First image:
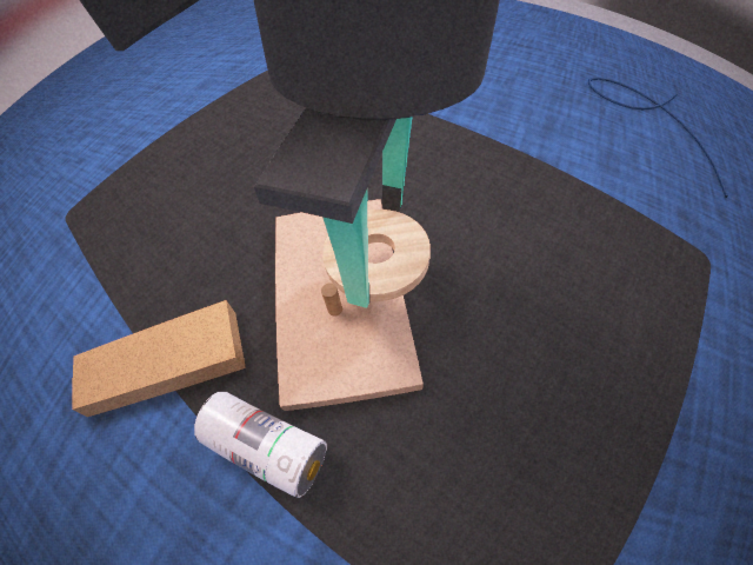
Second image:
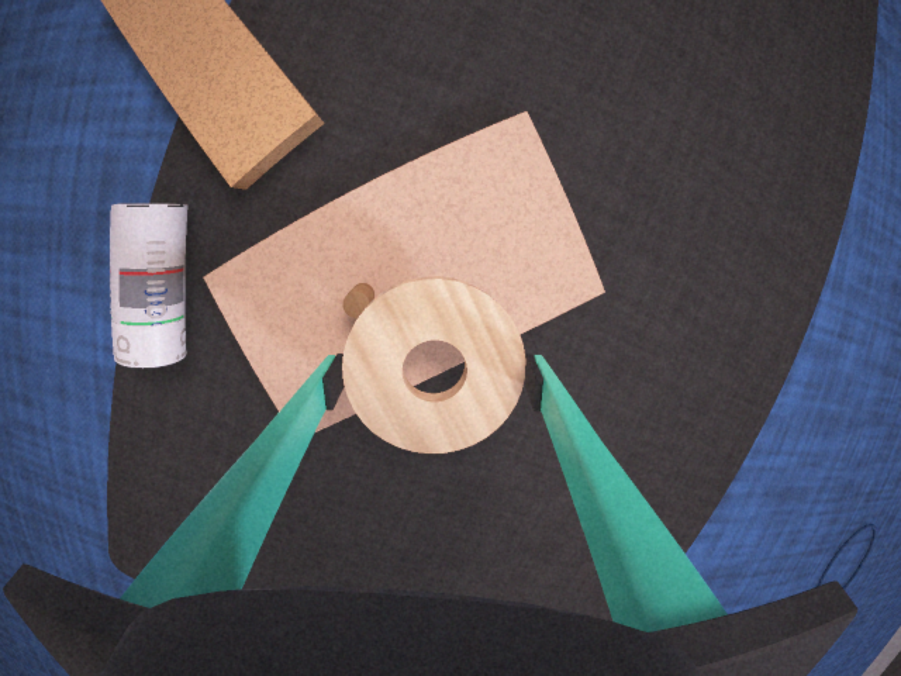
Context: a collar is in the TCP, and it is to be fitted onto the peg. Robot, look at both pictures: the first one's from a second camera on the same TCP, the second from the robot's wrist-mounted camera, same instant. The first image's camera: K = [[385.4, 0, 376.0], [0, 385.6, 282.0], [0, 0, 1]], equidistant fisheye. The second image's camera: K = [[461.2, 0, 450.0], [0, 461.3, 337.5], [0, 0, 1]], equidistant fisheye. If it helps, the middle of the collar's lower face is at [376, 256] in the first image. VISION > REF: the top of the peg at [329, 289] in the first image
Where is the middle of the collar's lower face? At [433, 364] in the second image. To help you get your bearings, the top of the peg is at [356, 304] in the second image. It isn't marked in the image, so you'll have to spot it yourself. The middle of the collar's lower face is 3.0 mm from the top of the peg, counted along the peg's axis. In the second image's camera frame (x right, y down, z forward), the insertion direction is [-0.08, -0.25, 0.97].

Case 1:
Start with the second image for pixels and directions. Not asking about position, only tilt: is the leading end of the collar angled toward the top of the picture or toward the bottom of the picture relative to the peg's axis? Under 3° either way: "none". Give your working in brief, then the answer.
Leading end at [433, 364]
10 mm back along its center line: [435, 376]
If it were straight, that would be at [435, 376]
The difference has a component of 0.0 px toward the bottom of the picture
At about 3.8 px/mm, that's 0.0 / 3.8 = 0.0 mm
Its tail end leans asin(0.0 / 10) = 0° that way
Answer: none
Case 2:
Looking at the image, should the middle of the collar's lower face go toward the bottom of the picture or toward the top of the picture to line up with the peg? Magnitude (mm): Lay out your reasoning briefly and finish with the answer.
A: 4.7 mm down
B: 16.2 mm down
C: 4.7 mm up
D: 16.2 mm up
Leading end at [433, 364], peg at [356, 304]
Gap along the axis ≈ 3.0 mm
Pushed straight on, it lands at [433, 361]
Its miss has a component of 58.2 px toward the bottom of the picture
Scale that way ≈ 3.6 px/mm
Offset = 58.2 / 3.6 = 16.2 mm
Answer: D
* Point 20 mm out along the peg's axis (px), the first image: [320, 262]
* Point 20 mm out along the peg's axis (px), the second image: [345, 320]
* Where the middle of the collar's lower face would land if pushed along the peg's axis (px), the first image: [377, 260]
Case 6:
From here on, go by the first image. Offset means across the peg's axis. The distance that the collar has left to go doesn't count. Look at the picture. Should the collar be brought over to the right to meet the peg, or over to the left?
left
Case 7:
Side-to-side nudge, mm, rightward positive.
-23.9 mm
